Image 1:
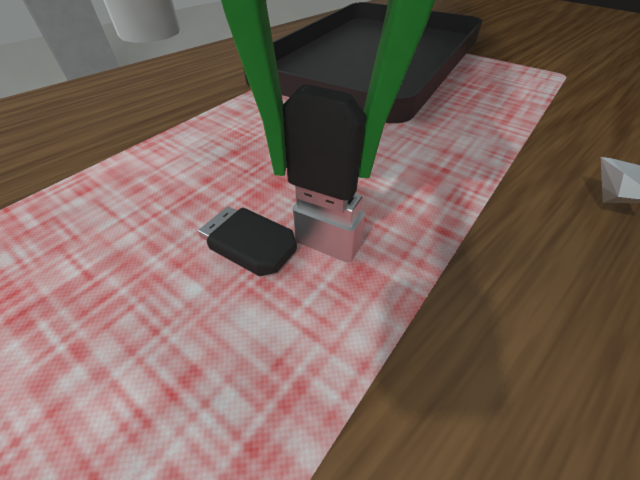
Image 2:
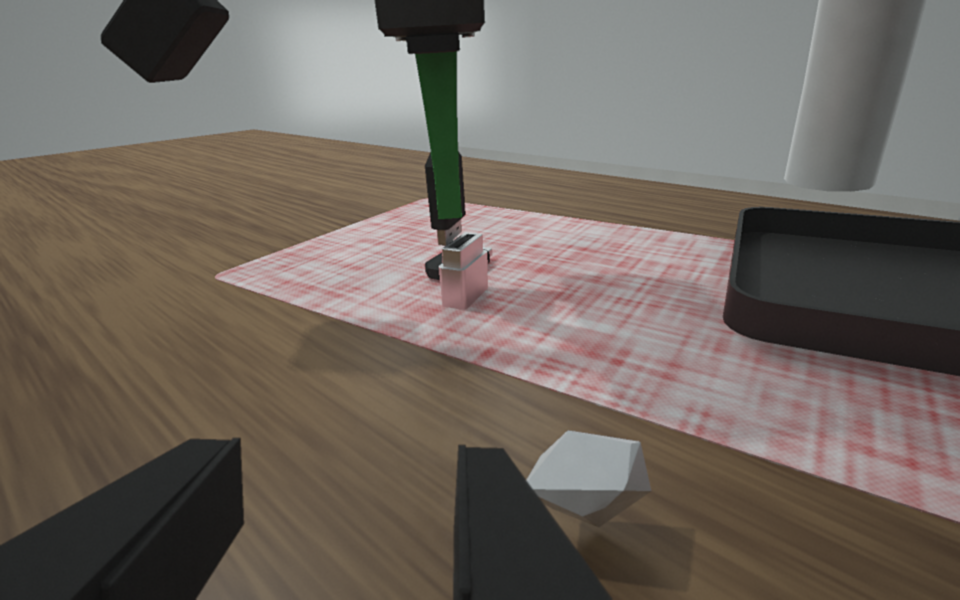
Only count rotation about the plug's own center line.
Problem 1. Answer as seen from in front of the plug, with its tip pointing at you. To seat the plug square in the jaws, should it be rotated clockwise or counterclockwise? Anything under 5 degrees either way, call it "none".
clockwise
